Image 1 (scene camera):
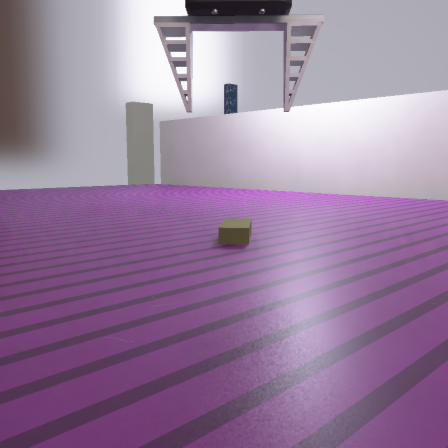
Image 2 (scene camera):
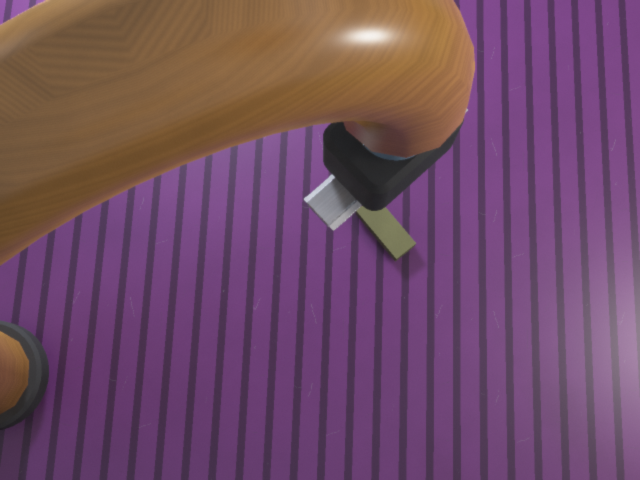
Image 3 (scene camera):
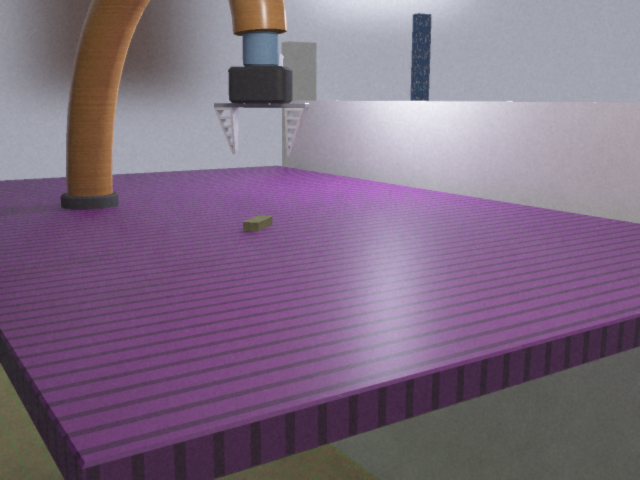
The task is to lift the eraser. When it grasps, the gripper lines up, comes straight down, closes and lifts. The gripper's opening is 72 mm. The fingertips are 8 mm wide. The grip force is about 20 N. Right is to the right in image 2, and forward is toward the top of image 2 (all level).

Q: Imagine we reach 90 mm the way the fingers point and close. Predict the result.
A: It's held firmly, and lifts cleanly.
